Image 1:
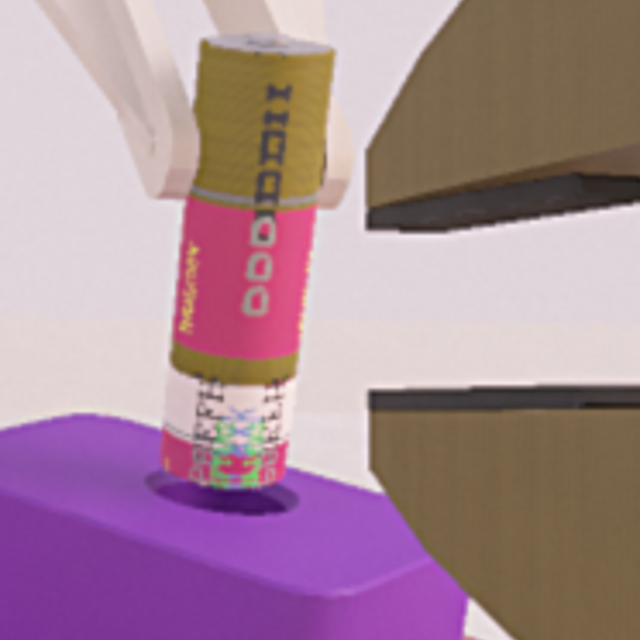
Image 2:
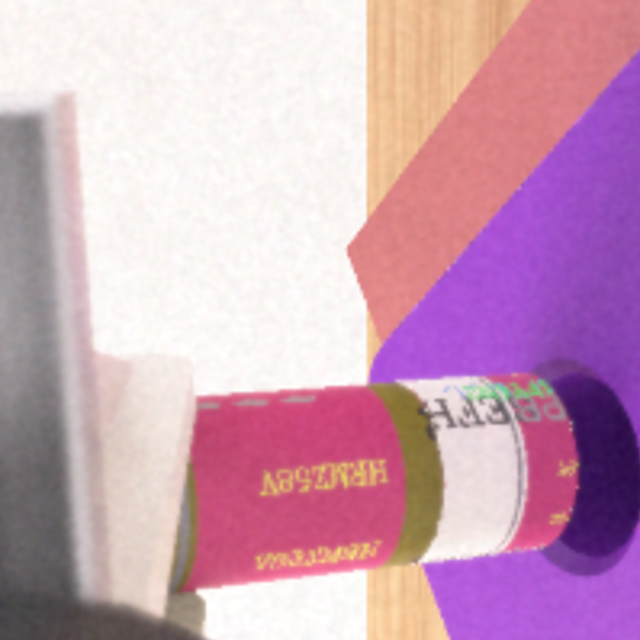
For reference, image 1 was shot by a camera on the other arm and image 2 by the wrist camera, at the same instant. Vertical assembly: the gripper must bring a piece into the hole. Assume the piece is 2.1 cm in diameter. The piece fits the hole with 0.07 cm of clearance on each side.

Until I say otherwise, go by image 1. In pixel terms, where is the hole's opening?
[221, 490]

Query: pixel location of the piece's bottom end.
[221, 465]

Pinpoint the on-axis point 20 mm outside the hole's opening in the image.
[237, 376]

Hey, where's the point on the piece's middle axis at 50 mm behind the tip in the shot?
[253, 171]

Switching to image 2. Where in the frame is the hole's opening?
[569, 468]

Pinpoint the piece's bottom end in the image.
[528, 461]

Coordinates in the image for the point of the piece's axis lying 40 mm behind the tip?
[216, 491]

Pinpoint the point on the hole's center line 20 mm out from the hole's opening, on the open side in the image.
[430, 495]

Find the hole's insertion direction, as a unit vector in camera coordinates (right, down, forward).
[0.88, -0.18, 0.44]

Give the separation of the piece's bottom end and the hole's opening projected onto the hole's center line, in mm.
4.8 mm

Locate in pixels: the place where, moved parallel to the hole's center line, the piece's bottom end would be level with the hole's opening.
[561, 455]

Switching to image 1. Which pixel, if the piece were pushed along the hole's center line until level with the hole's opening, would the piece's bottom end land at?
[217, 493]

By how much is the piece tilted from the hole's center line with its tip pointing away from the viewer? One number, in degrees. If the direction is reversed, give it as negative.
+5

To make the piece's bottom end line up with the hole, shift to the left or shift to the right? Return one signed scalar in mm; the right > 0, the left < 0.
+0.6

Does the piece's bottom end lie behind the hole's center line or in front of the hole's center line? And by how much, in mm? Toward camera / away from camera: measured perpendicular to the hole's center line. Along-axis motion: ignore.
In front, 2.0 mm

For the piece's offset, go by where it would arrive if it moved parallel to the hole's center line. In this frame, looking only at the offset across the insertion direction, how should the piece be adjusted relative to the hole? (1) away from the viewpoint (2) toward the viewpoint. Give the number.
1

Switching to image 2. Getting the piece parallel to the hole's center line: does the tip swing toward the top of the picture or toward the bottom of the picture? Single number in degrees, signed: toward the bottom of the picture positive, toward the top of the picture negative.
-5

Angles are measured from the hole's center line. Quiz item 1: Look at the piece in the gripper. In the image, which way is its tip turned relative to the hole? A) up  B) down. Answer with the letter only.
B
